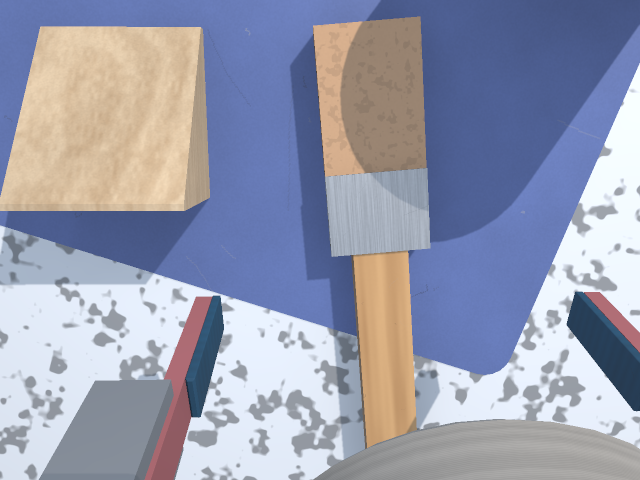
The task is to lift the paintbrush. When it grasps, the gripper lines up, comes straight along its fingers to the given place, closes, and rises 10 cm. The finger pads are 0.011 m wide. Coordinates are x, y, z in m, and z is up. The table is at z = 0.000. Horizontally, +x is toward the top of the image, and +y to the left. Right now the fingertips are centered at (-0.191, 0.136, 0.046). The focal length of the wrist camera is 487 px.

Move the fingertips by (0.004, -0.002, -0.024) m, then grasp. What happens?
The fingers miss it, and close on air.

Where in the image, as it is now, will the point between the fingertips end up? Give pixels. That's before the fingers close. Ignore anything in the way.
(390, 271)

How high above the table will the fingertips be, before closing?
0.023 m
